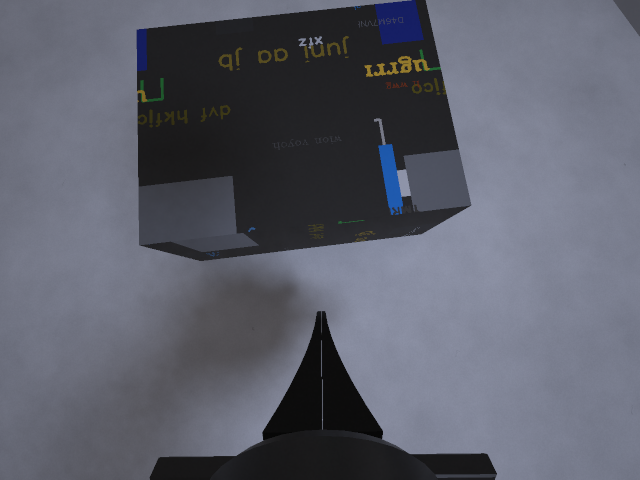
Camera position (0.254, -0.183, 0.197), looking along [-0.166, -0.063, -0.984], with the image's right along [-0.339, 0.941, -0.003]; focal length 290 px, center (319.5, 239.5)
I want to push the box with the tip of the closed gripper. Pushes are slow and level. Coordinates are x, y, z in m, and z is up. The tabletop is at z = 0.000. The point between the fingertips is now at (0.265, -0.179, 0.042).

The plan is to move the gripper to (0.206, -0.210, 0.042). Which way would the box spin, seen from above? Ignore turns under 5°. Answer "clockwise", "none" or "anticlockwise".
none
